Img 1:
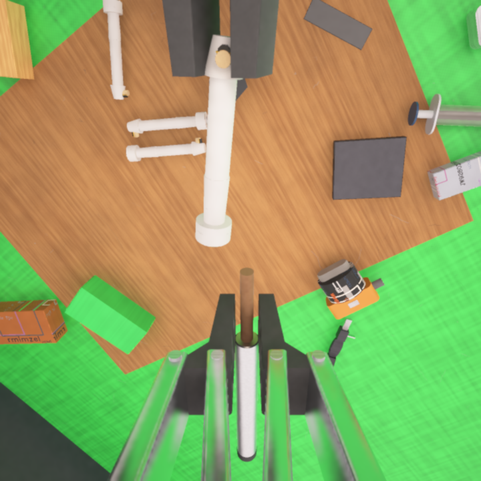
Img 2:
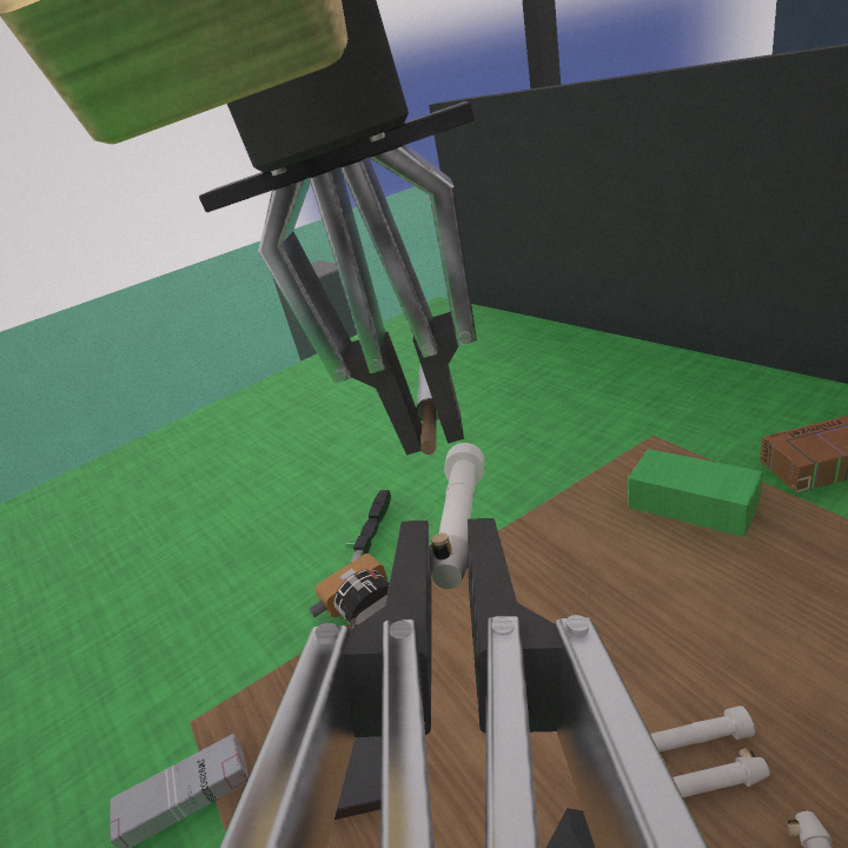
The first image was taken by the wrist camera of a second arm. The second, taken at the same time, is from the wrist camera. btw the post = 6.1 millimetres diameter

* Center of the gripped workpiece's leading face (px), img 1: [212, 237]
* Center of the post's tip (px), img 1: [246, 271]
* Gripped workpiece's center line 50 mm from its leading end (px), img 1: [221, 108]
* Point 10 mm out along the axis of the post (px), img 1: [246, 251]
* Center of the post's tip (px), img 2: [428, 447]
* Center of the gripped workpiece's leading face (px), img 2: [465, 460]
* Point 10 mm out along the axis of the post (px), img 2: [428, 458]
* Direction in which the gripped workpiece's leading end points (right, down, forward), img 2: [0.11, -0.40, 0.91]
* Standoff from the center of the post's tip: 15.5 mm
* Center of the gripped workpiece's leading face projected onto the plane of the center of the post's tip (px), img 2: [463, 442]
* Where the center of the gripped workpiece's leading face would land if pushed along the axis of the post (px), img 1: [214, 269]

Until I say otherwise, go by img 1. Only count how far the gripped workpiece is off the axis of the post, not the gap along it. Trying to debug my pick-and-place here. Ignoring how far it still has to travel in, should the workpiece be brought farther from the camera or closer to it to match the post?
Closer

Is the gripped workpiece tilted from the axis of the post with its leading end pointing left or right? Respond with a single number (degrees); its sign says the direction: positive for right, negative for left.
-6

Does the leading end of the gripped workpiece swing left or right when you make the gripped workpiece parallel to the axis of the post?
Right

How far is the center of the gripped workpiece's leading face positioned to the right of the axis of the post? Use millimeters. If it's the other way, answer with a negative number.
-13.6

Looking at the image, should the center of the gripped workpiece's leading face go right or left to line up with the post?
Right

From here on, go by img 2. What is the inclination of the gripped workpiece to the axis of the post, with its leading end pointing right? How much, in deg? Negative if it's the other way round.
7
